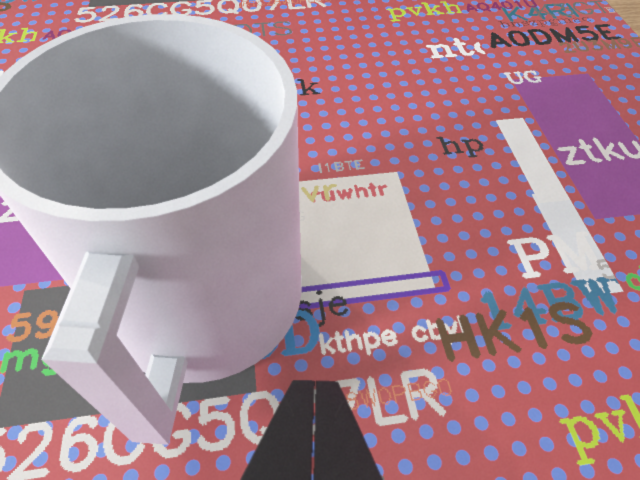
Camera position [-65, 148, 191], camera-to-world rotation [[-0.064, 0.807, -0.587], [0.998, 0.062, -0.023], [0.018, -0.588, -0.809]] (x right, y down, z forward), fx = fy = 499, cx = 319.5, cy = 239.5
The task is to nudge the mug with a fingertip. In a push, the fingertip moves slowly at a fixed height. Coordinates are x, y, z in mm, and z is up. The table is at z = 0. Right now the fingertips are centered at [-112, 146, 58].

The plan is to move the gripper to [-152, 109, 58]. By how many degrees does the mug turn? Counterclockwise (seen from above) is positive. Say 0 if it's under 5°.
0

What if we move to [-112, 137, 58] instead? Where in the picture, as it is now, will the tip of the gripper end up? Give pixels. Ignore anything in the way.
[280, 386]

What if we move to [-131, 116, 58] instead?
[216, 318]

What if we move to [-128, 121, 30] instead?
[244, 366]

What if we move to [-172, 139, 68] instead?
[307, 195]

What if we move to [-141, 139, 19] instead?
[300, 346]

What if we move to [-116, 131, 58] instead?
[260, 371]

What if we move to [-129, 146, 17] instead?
[315, 381]
